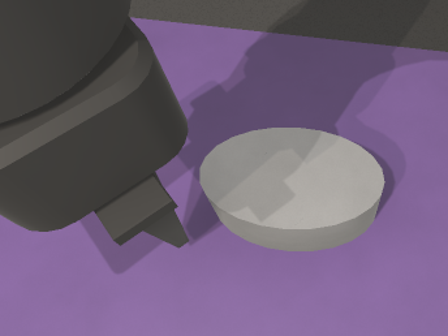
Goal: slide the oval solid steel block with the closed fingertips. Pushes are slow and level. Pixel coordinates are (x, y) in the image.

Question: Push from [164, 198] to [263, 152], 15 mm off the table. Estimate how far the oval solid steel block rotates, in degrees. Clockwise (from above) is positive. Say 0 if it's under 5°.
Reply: 28
